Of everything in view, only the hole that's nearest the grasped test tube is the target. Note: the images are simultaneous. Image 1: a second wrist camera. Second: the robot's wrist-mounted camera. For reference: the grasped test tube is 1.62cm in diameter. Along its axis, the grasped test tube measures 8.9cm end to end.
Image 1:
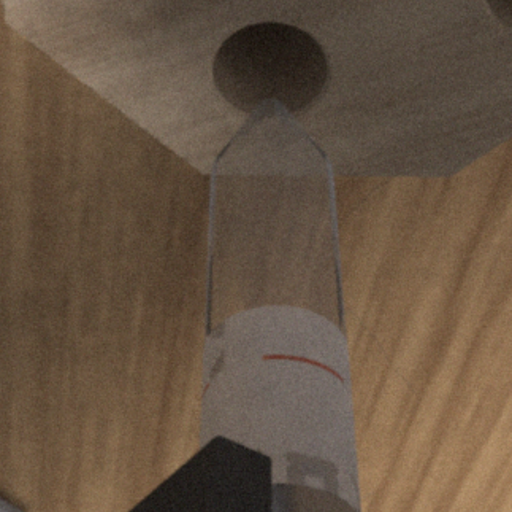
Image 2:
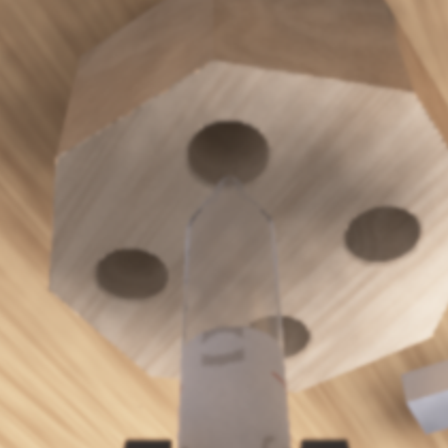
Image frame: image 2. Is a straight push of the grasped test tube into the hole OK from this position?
Yes. It's lined up and straight, so guide it straight in.
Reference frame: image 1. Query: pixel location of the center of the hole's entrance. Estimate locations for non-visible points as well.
[269, 73]
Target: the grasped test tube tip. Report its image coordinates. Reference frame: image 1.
[270, 110]
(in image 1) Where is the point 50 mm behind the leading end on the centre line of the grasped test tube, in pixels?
[276, 393]
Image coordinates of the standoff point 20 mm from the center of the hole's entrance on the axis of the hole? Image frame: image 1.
[271, 161]
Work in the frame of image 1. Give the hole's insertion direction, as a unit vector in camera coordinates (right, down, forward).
[0.00, -0.67, 0.74]
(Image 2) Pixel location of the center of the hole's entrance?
[228, 156]
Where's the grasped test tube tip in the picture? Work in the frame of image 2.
[229, 184]
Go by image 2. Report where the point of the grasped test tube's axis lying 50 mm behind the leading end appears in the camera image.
[233, 388]
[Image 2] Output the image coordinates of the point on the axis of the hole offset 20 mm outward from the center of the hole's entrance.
[229, 220]
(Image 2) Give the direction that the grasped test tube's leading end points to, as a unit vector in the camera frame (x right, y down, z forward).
[0.00, -0.67, 0.74]
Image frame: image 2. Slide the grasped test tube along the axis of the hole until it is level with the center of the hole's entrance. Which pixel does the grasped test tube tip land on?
[229, 157]
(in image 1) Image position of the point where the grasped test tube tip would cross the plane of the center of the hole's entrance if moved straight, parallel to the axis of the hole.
[269, 72]
